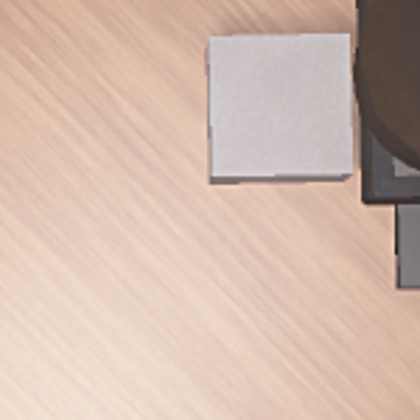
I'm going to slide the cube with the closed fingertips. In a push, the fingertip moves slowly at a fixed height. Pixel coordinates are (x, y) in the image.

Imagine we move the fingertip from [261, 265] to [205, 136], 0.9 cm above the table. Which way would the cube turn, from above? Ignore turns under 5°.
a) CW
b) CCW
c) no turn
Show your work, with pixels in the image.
In the image, it goes mostly up.
The center of mass is at [277, 110].
The push's line passes left of the center of mass.
Pushing up, left of the center of mass, turns it clockwise.
Answer: a
